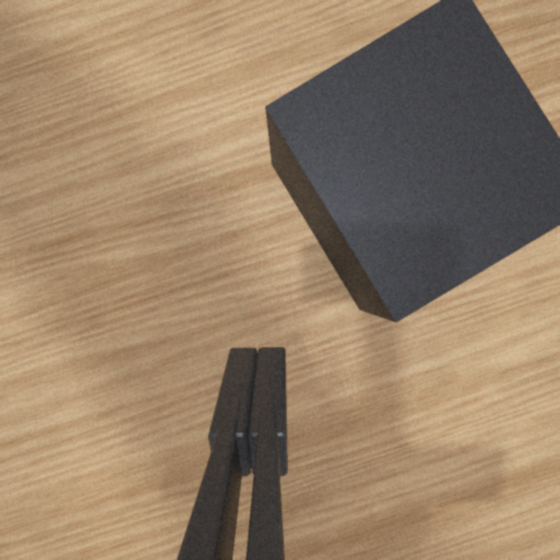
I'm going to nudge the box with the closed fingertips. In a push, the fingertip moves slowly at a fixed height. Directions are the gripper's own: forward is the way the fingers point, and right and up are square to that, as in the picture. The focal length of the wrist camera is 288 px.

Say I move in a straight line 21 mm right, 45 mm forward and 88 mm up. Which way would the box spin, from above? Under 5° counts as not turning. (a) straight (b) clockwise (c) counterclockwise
b

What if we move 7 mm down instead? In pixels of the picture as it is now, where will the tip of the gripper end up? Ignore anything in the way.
[259, 380]

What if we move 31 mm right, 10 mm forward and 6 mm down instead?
[339, 357]

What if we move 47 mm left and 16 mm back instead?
[106, 402]

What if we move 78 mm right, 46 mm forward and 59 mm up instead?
[446, 175]
